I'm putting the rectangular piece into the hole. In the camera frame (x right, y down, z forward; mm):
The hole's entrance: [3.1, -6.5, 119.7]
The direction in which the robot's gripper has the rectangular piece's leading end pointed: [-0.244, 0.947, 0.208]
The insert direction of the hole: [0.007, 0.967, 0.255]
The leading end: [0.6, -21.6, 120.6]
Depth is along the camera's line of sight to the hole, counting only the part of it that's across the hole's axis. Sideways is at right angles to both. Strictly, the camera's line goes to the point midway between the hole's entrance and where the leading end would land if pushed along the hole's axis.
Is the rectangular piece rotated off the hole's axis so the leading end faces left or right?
Left

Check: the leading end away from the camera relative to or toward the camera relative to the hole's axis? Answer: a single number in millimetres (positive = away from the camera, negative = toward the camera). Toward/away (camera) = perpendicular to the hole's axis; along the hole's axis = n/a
4.7

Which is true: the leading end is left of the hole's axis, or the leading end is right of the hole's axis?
Left

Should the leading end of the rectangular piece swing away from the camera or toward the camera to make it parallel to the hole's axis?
Away
